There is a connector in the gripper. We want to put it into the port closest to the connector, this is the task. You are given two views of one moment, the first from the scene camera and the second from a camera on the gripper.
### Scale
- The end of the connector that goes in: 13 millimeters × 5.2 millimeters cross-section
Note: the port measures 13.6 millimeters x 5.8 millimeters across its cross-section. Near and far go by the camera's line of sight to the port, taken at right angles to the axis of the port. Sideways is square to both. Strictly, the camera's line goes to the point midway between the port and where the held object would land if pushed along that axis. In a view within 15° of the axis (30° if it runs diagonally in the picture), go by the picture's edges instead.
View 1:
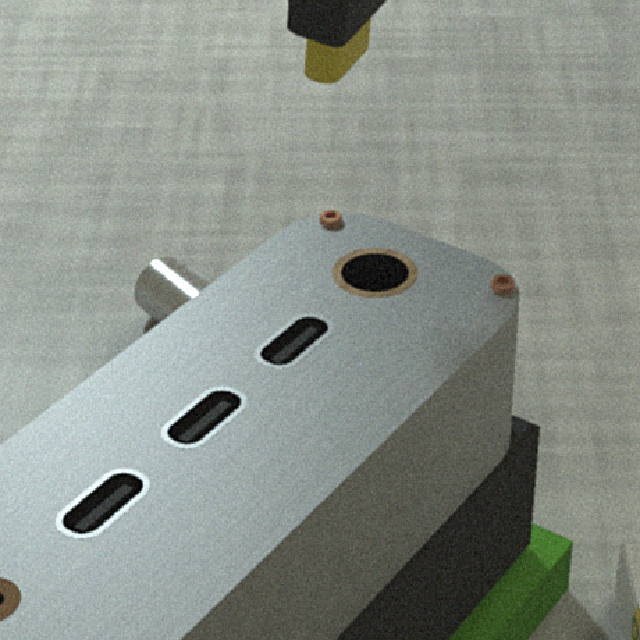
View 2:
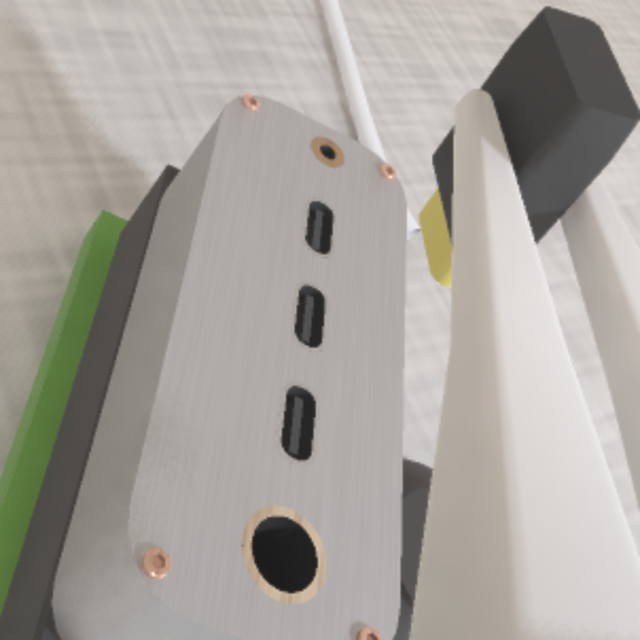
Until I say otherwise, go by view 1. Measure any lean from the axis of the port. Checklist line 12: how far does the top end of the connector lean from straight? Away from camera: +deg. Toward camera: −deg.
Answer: -5°

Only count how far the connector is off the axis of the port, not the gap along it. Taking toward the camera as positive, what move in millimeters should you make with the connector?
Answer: -2 mm

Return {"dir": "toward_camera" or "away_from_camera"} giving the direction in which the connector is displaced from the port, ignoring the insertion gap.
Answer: {"dir": "toward_camera"}

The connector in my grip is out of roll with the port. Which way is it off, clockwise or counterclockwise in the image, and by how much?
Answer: Counterclockwise, by 10°.

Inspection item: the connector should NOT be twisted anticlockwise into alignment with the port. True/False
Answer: True

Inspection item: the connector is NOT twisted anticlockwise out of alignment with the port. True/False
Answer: False

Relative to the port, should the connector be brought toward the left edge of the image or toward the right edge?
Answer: It should be brought toward the left edge.

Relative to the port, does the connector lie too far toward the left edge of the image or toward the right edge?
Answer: It lies too far toward the right edge.

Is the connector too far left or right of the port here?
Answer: right

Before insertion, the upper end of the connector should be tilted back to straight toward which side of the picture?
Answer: Left

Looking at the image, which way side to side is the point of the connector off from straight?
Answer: Left

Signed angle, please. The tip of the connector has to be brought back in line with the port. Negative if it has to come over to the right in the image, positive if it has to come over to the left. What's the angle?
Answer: -6°
